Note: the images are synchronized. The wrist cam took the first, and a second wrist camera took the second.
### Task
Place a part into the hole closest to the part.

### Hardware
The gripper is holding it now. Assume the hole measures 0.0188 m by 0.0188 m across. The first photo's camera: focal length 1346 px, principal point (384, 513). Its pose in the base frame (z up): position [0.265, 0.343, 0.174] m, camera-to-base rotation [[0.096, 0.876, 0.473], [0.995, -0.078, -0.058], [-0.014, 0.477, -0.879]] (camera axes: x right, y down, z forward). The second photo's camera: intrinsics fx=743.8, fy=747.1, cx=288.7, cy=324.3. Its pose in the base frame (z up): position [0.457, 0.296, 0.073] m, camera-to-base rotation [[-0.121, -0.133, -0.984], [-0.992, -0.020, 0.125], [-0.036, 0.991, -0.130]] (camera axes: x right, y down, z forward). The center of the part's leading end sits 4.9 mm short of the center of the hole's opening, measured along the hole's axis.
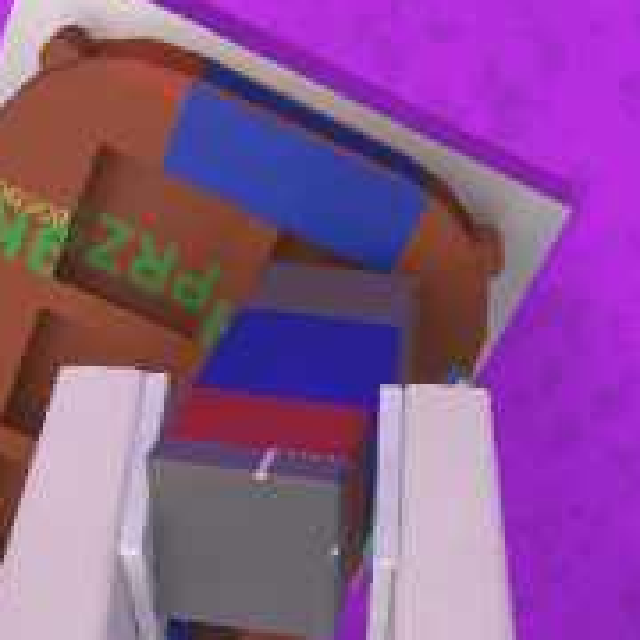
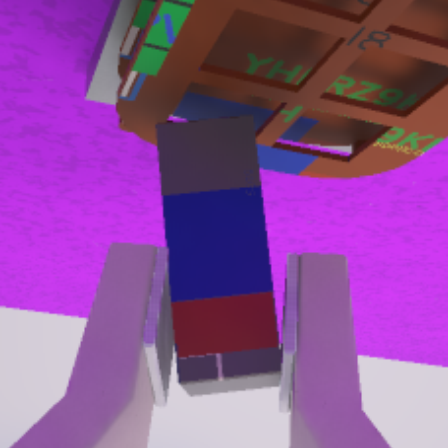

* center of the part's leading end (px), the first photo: (342, 336)
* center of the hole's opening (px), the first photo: (321, 323)
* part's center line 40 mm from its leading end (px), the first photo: (262, 510)
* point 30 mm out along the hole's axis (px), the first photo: (297, 441)
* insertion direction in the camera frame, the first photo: [0.05, -0.54, 0.84]
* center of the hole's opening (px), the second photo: (223, 115)
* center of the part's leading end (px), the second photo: (207, 140)
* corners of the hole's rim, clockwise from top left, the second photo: (190, 81), (287, 103), (251, 143), (163, 126)
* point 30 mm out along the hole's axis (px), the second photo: (220, 265)
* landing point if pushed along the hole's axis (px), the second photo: (208, 116)
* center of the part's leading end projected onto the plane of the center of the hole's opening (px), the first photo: (345, 319)

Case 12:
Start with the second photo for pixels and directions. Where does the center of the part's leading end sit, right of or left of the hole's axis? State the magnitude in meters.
left, 0.0029 m

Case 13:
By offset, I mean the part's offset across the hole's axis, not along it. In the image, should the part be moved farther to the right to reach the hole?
Yes

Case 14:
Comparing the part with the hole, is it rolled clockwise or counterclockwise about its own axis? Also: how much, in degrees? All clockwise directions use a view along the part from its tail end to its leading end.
counterclockwise, 22 deg

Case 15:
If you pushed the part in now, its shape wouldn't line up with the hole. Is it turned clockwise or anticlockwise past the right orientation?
It's turned anticlockwise past it.

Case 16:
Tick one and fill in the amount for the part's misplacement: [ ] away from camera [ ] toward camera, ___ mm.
Away from camera, 1.0 mm

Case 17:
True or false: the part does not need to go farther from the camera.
True

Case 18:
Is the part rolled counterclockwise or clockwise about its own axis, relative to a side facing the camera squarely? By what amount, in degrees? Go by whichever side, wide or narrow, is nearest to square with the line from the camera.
counterclockwise, 2 deg

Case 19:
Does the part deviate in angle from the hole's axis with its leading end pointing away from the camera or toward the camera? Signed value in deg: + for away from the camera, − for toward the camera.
1

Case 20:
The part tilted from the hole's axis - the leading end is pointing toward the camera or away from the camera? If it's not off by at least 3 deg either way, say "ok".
ok

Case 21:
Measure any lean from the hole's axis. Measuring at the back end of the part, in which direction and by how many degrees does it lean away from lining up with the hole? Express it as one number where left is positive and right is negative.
-7°

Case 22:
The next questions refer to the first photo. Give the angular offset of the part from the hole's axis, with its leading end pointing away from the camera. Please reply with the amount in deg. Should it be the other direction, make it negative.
-1

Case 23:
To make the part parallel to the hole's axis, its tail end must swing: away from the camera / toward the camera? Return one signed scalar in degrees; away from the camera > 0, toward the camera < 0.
-1
